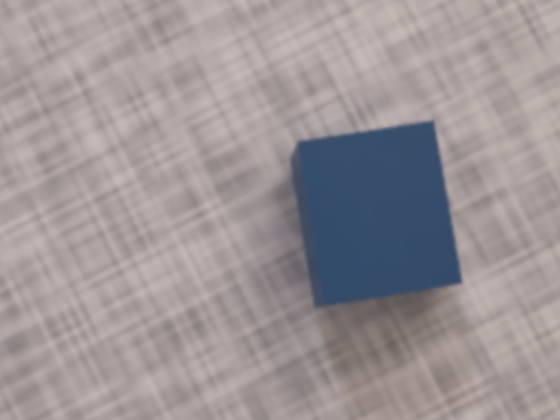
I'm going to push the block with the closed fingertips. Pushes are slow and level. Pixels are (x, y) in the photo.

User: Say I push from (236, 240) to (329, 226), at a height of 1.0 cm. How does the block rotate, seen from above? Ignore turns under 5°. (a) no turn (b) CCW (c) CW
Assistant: a
